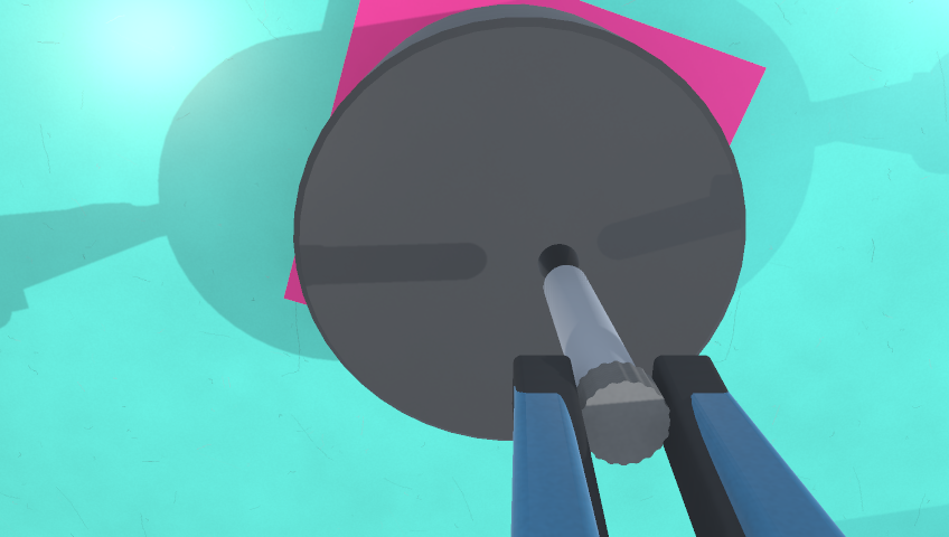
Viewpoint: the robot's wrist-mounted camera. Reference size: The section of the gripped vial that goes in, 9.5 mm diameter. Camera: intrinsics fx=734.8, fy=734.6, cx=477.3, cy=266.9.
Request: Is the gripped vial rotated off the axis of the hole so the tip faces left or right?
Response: left

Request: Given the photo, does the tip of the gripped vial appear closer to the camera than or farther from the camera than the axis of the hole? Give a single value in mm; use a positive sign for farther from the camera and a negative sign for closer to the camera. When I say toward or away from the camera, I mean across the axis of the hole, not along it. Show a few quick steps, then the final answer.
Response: Tip at x=565, y=285, hole at x=558, y=263
Gap along the axis ≈ 23.6 mm
Pushed straight in, it lands at x=554, y=246
Its miss has a component of 17.8 px closer to the camera
Scale that way ≈ 3.79 px/mm
Offset = 17.8 / 3.79 = 4.7 mm
Answer: -4.7

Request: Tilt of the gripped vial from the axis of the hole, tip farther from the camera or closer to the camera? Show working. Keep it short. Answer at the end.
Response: If it were straight, the gripped vial would be seen about 25° from end-on
It's seen about 17° from end-on
Its back end leans 25 - 17 = 8° closer to the camera, so its tip points farther from the camera
Answer: farther
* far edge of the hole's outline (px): x=563, y=281
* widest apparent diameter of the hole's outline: 42 px
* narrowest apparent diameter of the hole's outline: 38 px
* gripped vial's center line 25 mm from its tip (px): x=581, y=323
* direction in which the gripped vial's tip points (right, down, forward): [0.00, -0.25, 0.97]
